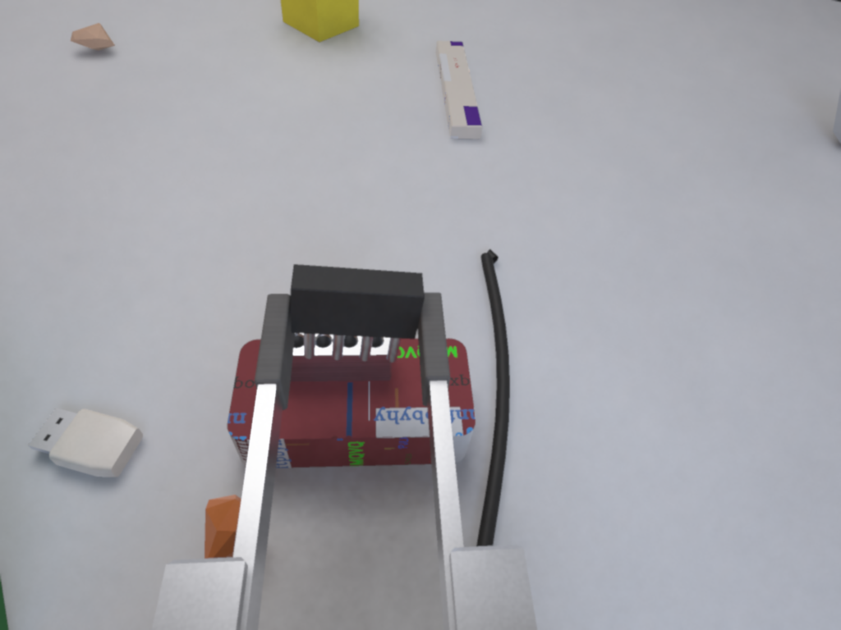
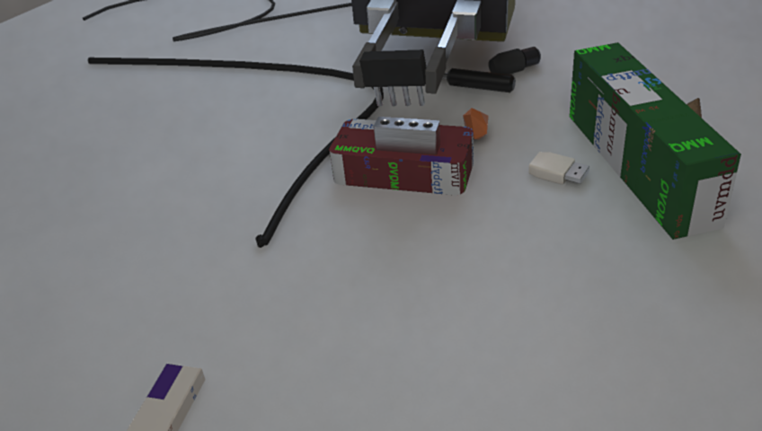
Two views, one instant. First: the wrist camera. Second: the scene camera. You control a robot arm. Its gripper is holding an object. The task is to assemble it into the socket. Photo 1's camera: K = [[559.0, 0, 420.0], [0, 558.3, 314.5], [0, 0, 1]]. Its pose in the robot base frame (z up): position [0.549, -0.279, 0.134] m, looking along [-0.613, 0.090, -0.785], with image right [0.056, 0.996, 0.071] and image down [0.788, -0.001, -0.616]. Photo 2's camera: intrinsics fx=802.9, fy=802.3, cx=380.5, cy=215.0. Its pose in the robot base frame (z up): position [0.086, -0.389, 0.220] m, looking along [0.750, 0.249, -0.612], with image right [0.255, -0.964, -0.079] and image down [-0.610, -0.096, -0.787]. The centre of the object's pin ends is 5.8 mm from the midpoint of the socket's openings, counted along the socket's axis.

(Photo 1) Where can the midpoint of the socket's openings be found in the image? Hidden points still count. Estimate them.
(336,340)
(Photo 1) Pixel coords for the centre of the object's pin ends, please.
(351,356)
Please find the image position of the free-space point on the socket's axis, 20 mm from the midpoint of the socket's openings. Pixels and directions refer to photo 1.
(332,299)
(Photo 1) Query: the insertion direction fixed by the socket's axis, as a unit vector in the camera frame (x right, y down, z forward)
[-0.07, 0.62, 0.78]
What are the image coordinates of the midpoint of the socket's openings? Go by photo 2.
(406,123)
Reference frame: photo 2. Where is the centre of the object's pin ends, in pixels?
(401,104)
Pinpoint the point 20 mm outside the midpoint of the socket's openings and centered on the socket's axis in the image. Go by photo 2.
(404,91)
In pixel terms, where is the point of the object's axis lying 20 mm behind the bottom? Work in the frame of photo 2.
(394,73)
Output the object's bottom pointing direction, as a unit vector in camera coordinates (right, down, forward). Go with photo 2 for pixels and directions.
[0.18, 0.75, 0.64]
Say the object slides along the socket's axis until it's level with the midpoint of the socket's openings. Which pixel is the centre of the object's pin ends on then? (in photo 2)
(401,113)
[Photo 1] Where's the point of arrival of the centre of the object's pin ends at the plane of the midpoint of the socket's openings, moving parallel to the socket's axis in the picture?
(351,367)
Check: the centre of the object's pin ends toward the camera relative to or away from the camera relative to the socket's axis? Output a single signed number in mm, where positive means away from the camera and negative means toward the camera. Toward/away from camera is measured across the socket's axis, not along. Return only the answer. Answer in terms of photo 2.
10.7
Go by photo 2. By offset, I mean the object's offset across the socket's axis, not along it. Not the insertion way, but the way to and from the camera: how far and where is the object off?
10.7 mm too far from the camera
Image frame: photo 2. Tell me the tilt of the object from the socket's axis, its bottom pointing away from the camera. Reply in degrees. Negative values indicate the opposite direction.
2
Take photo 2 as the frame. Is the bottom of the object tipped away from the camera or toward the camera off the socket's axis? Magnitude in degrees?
away, 2 degrees
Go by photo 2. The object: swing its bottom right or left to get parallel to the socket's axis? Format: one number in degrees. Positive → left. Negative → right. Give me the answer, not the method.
6
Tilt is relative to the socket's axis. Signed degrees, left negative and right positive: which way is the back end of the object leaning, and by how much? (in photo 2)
-6°
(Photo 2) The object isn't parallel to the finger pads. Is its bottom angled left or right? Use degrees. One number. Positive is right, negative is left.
6
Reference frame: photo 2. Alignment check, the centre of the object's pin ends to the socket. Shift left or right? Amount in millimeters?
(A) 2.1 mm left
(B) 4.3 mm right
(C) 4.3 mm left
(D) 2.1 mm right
D
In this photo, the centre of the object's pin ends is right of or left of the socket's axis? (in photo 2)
left
